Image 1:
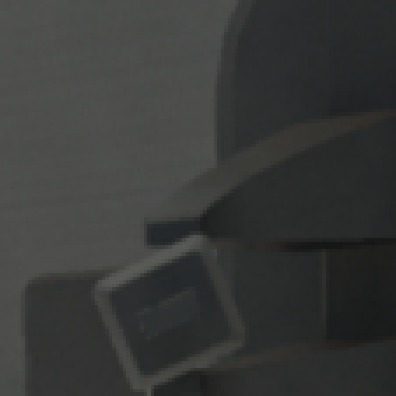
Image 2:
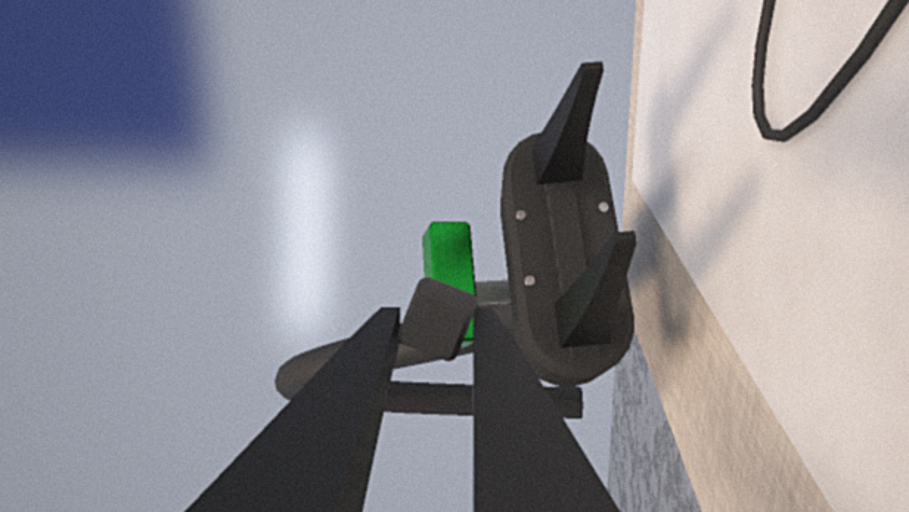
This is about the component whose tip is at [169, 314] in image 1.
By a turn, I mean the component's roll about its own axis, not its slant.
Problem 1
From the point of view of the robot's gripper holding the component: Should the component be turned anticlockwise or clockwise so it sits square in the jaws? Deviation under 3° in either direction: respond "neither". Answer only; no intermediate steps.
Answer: anticlockwise
